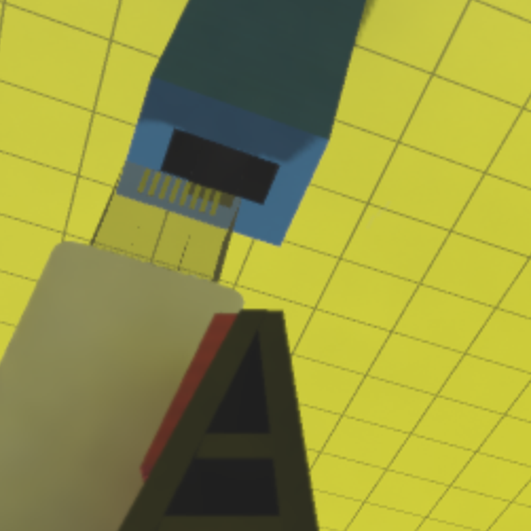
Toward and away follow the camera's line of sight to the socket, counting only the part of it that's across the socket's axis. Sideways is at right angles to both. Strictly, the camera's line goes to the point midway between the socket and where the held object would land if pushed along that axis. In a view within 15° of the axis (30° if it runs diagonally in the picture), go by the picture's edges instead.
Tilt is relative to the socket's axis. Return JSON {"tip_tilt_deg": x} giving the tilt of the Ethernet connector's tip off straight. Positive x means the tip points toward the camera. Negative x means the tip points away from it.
{"tip_tilt_deg": -5}

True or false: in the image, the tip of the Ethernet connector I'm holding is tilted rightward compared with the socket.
False

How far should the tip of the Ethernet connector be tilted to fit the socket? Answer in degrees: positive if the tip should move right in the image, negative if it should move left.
+2°

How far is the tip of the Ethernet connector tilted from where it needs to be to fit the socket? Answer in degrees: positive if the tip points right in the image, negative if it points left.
-2°

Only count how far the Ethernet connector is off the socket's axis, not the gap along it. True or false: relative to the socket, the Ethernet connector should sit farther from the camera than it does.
True

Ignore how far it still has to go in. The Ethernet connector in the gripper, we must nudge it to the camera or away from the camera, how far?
Away from the camera, 5.2 mm.

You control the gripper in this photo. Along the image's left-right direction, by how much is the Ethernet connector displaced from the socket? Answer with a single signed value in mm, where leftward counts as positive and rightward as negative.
+3.0 mm

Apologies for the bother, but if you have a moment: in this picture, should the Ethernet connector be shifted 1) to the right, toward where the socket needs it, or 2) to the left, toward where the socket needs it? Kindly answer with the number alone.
1
